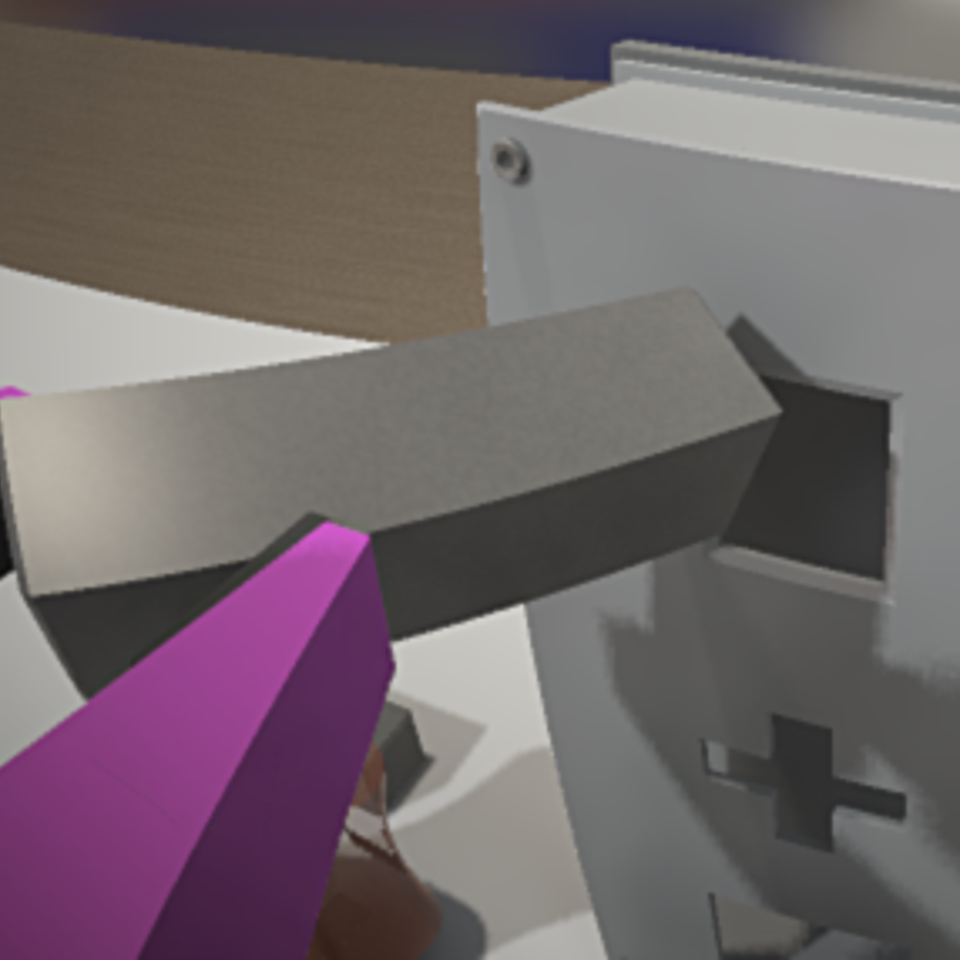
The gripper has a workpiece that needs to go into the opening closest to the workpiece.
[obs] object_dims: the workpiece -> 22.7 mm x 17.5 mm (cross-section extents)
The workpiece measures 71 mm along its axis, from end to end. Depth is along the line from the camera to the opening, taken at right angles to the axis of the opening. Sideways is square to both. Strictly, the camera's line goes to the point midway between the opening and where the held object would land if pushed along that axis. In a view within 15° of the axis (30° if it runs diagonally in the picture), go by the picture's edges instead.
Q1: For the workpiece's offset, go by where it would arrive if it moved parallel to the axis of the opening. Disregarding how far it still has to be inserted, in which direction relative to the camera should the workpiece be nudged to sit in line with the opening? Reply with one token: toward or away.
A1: away

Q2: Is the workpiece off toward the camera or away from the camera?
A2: toward the camera

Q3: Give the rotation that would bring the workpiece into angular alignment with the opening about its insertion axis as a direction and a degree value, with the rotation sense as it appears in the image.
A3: anticlockwise 26 deg

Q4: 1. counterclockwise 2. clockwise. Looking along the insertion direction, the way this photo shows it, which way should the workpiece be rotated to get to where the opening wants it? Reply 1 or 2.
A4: 1

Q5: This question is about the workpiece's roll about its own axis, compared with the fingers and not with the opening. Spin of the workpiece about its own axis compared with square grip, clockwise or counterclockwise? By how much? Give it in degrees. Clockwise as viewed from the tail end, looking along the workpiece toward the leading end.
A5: clockwise, 26°

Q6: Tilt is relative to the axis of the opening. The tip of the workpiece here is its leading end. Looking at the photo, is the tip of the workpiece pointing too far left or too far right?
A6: It's pointing too far right.

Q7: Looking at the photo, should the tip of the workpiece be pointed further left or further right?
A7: It should be pointed further left.
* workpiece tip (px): (714, 411)
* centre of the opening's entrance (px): (796, 484)
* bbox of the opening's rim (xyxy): [709, 367, 889, 591]
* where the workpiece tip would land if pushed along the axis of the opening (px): (739, 385)
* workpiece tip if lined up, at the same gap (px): (774, 514)
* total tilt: 30°
